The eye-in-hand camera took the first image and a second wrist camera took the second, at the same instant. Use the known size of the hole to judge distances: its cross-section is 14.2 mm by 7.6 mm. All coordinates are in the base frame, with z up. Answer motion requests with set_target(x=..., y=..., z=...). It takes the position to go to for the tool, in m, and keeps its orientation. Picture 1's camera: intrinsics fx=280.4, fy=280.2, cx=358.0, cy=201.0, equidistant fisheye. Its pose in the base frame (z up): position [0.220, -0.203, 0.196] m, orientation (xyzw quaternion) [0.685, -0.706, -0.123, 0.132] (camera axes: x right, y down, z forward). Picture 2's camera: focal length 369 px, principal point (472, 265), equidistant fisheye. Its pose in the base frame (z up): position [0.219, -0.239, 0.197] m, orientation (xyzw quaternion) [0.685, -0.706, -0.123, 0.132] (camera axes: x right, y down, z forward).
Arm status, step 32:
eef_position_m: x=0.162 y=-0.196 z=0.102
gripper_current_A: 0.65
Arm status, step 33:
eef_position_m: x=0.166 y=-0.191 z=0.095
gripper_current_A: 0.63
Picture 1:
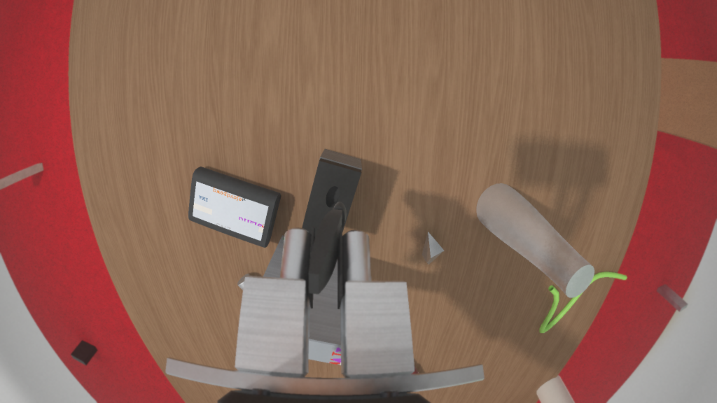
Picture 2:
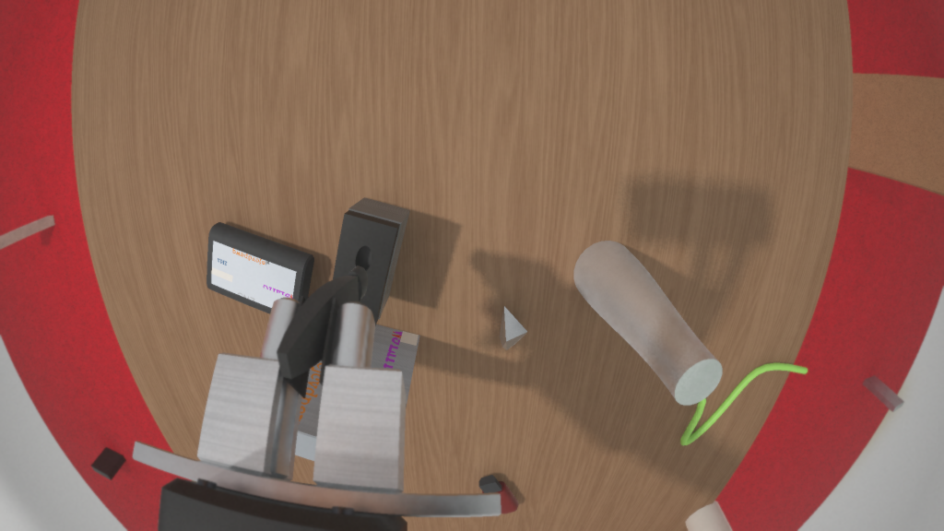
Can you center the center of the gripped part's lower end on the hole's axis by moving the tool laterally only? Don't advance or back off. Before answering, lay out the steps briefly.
Now at x=0.166 y=-0.191 z=0.095
Move by x=0.000 y=0.006 z=0.000
x: 0.166 + 0.000 = 0.166
y: -0.191 + 0.006 = -0.185
z: 0.095 + 0.000 = 0.095
Answer: set_target(x=0.166, y=-0.185, z=0.095)

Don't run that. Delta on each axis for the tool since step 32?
x=0.004 y=0.005 z=-0.007

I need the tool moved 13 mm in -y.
set_target(x=0.166, y=-0.204, z=0.095)
